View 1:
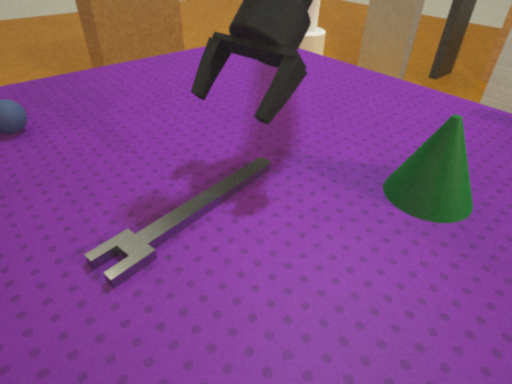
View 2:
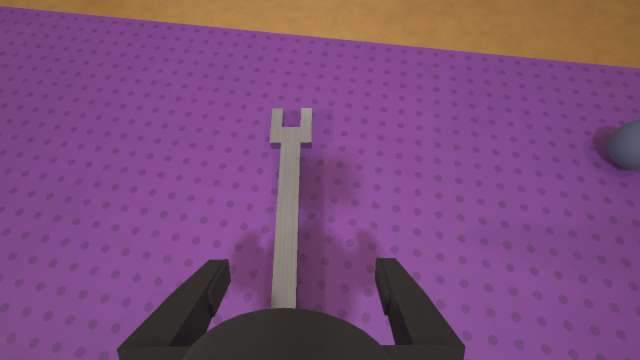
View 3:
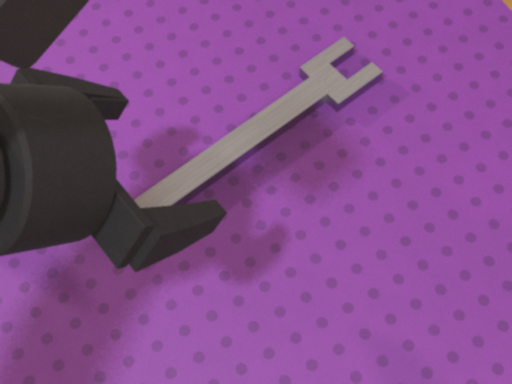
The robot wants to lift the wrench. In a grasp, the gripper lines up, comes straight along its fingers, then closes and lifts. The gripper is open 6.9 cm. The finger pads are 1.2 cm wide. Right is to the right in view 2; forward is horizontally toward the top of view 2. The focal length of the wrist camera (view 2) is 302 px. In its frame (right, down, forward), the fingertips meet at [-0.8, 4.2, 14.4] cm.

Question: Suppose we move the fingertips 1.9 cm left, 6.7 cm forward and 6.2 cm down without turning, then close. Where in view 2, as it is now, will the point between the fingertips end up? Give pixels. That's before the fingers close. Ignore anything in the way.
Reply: [285, 194]

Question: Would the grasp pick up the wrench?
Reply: Yes.
